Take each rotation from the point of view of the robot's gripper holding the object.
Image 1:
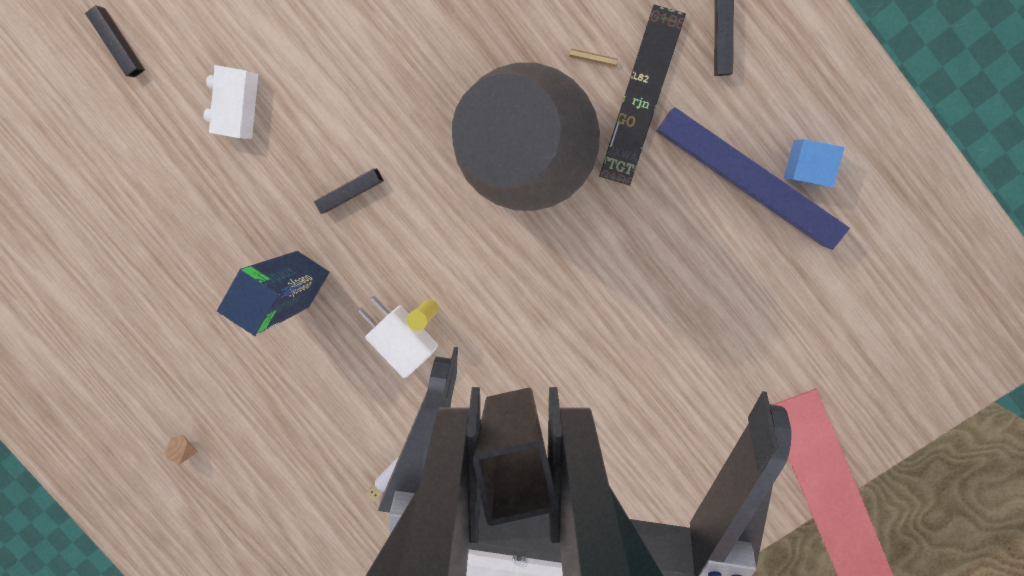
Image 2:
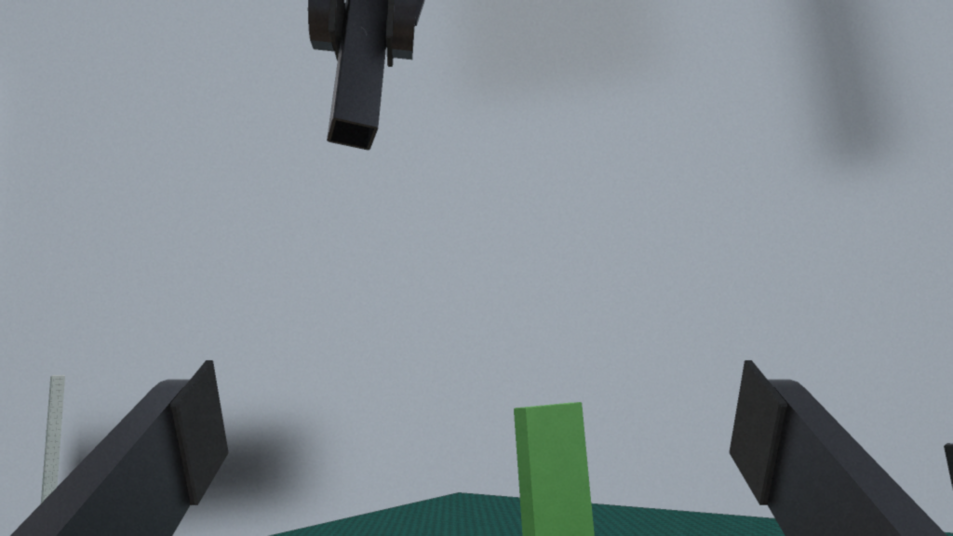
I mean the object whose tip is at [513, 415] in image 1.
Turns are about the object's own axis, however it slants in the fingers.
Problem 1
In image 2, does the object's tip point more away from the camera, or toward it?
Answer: Toward
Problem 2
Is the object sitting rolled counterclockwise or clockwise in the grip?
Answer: Counterclockwise
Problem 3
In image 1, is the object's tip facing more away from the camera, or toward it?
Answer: Away
